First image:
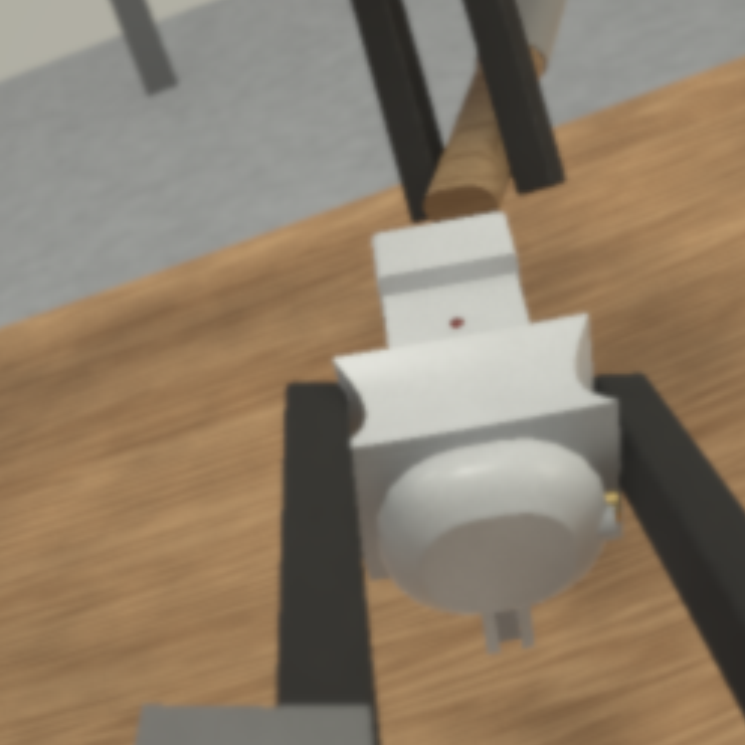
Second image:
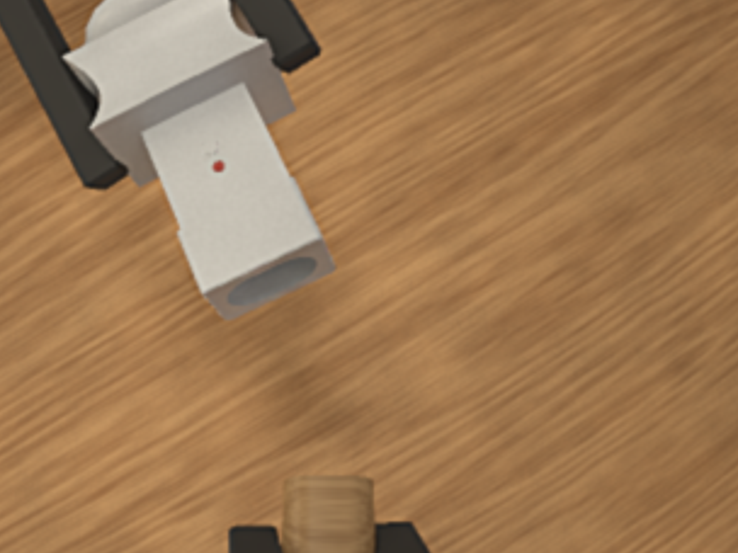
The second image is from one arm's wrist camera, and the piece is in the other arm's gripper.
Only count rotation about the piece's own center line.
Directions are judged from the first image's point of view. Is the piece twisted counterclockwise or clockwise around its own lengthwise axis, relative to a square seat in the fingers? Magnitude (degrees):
11° counterclockwise
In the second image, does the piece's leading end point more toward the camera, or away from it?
toward
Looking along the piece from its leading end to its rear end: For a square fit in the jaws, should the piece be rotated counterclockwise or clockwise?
counterclockwise
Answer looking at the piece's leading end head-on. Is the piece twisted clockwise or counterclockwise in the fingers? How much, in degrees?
11° clockwise
